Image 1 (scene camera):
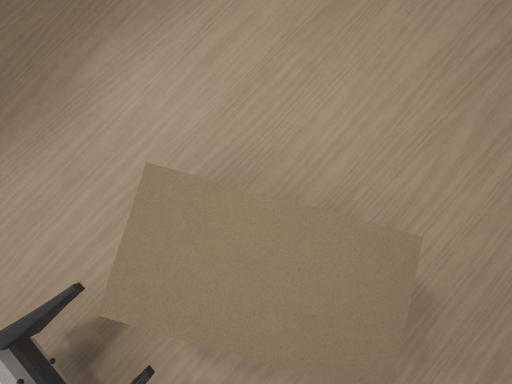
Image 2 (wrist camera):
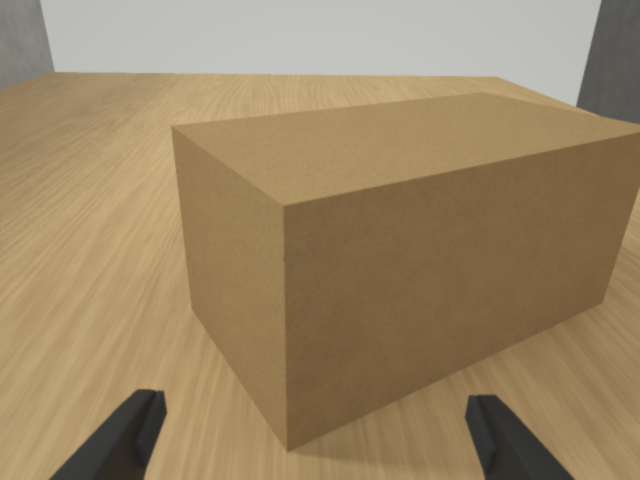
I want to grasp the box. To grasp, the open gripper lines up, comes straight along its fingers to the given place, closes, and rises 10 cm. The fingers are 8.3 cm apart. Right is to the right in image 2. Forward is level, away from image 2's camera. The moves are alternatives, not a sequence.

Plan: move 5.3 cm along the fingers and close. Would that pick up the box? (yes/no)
no

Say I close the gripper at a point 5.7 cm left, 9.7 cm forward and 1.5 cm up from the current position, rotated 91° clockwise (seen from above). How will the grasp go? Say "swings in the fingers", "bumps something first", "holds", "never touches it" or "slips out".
slips out

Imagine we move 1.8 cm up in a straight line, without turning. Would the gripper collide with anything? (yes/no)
no
